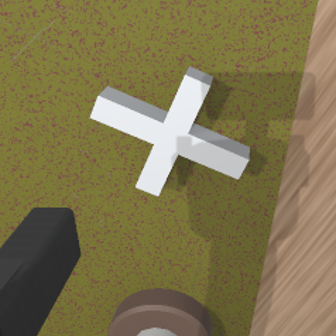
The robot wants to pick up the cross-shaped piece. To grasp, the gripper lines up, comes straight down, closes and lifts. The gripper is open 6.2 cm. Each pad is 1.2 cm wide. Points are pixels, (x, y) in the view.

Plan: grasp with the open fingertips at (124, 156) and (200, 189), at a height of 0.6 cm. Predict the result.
It's held firmly, and lifts cleanly.
